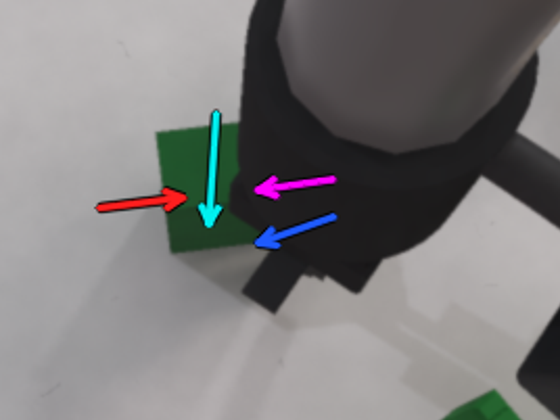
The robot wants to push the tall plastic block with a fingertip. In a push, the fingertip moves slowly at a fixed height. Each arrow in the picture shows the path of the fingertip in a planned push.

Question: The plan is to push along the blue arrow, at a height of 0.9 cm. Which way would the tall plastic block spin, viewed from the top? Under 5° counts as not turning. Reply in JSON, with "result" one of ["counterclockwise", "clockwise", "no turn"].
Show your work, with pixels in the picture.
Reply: The push goes from (333, 216) to (258, 243).
In the picture, it goes mostly left.
The center of mass is at (224, 189). Projected to the push's height, it's at (223, 206).
The push's line passes below the center of mass.
Pushing left, below the center of mass, turns it clockwise.
Answer: {"result": "clockwise"}
